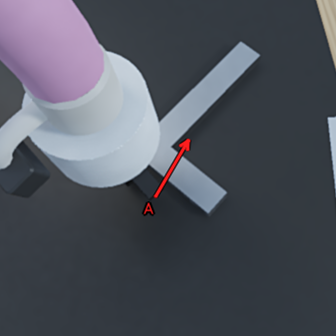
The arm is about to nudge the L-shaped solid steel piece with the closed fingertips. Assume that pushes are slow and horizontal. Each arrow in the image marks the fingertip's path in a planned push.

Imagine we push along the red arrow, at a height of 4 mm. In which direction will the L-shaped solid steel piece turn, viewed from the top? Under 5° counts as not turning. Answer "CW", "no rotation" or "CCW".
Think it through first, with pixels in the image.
The push goes from (155, 196) to (188, 140).
In the image, it goes mostly up.
The center of mass is at (196, 126).
The push's line passes through the center of mass.
Pushing up, through the center of mass, slides it with almost no turn.
Answer: no rotation
